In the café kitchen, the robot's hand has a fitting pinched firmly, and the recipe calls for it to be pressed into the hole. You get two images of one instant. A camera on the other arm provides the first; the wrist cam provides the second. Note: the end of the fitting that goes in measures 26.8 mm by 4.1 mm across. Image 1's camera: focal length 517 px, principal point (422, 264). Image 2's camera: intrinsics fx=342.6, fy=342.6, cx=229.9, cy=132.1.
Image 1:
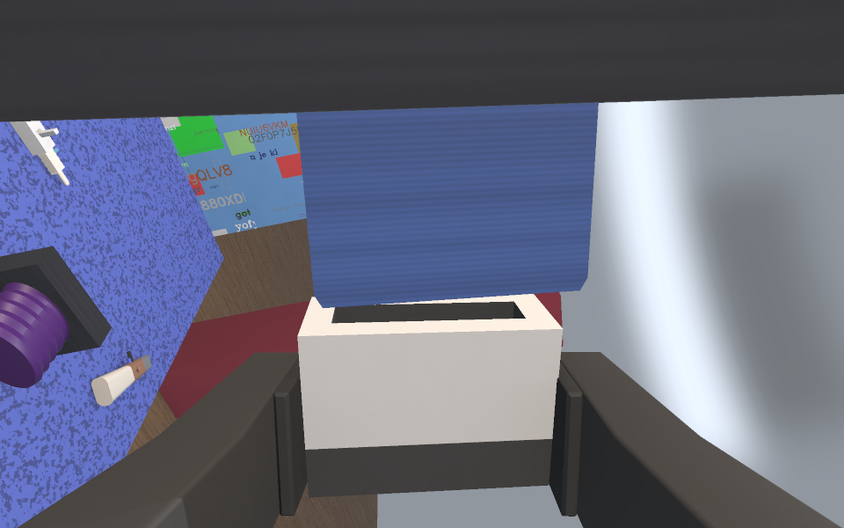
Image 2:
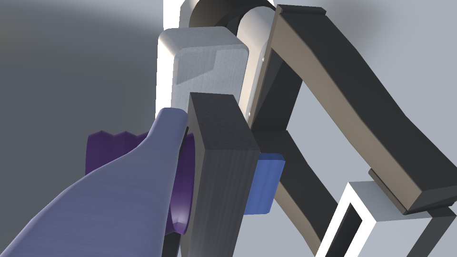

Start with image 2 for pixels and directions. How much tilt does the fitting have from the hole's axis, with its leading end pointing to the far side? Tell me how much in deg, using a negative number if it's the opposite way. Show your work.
If it were straight, the fitting would be seen about 68° from end-on
It's seen about 67° from end-on
Its back end leans 68 - 67 = 1° to the near side, so its leading end points to the far side
So: 1

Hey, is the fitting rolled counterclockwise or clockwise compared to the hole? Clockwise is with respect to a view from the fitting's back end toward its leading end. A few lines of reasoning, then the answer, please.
Across its leading end, its midline runs from (267, 209) to (283, 158)
Matched to the hole, that would run from (267, 208) to (284, 158)
So it's rolled about 2° counterclockwise
So: Counterclockwise

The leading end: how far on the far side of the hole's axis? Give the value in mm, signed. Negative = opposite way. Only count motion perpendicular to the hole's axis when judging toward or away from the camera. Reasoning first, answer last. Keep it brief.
Image 2: leading end at (275, 184), hole at (340, 243)
Image 1: leading end at (451, 292), hole at (427, 311)
Let g be the gap along the axis, d the offset away from image 2's camera, and s the offset downward in image 2
s ≈ -21.4 mm
In image 2 it looks 19.9 mm out along the axis: 0.86 g + 0.51 d + 0.05 s = 19.9
In image 1 it looks 2.3 mm across the axis (right is positive): 0.81 d + 0.59 s = 2.3
Solving: g = 13.5 mm, d = 18.4 mm
So: 18.4

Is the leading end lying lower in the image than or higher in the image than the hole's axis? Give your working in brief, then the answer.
Leading end at (275, 184), hole at (340, 243)
Gap along the axis ≈ 13.4 mm
Pushed straight in, it lands at (307, 183)
Its miss has a component of 61.4 px toward the top of the picture
Scale that way ≈ 2.86 px/mm
Offset = 61.4 / 2.86 = 21.5 mm
So: Higher
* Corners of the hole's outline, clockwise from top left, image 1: (335, 305), (514, 301), (525, 318), (331, 323)
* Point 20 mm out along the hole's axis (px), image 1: (429, 187)
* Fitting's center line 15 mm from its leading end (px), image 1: (448, 140)
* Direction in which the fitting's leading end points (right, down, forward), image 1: [0.03, 0.96, 0.29]
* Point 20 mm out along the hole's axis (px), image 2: (283, 248)
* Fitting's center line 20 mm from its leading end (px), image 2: (224, 185)
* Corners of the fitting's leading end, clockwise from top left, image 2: (281, 154), (285, 161), (269, 212), (266, 205)
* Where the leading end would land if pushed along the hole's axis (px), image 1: (448, 409)
